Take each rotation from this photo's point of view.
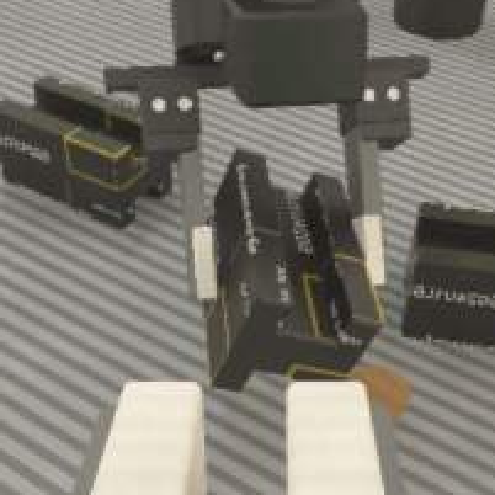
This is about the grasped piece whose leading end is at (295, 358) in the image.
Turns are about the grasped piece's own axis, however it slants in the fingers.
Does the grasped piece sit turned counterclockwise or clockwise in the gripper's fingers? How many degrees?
20 degrees clockwise
